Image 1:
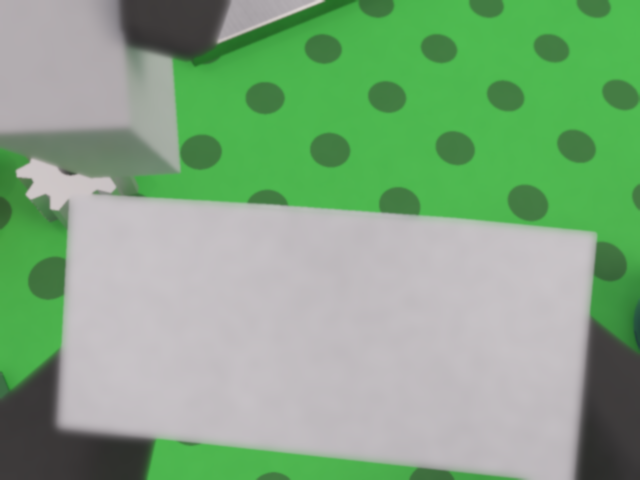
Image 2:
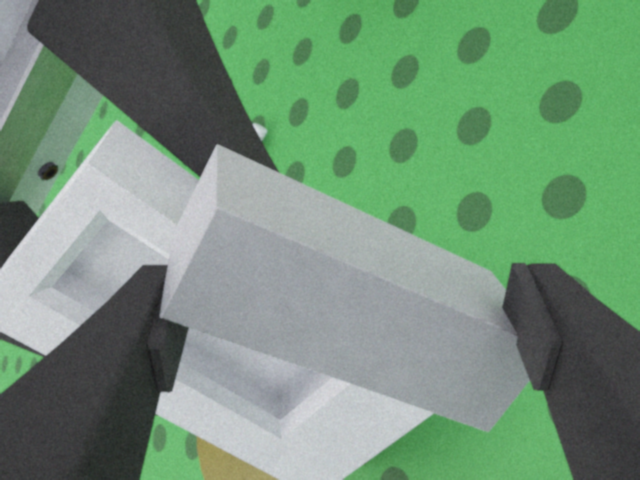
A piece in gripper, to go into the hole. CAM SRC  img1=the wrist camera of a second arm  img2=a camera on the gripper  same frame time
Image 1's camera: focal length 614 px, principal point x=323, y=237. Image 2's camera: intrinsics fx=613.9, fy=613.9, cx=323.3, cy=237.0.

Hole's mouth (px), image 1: x=330, y=210
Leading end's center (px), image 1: x=104, y=160
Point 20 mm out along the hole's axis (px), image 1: x=343, y=34
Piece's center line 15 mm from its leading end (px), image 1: x=95, y=38
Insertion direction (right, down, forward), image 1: [-0.07, 1.00, 0.05]
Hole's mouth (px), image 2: x=202, y=339
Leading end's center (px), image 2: x=340, y=253
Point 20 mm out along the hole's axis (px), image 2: x=184, y=438
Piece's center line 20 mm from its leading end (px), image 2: x=371, y=335
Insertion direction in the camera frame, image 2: [-0.04, -0.53, 0.85]
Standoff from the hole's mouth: 4.2 mm
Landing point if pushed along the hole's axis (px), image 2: x=339, y=238
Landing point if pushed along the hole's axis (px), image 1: x=102, y=193

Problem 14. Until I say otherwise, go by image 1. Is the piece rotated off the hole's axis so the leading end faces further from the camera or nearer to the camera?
Nearer

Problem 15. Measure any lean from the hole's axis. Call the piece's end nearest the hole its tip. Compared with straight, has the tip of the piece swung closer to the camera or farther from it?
closer

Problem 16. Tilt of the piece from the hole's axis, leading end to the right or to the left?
Right

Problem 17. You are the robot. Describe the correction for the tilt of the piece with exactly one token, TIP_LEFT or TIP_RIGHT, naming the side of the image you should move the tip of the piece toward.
TIP_LEFT

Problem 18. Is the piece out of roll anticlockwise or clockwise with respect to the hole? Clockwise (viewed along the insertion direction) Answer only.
Anticlockwise

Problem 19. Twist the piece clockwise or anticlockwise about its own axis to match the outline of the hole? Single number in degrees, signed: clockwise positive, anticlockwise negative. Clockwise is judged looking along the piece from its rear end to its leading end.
13

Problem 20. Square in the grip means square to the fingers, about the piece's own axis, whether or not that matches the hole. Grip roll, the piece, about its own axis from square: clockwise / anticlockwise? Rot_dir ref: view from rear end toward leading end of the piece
Clockwise

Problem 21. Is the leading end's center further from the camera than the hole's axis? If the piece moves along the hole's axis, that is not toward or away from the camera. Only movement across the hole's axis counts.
Yes

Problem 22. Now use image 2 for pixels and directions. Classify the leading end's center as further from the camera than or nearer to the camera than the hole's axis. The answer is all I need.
Nearer

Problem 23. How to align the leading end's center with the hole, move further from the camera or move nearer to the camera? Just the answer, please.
Further
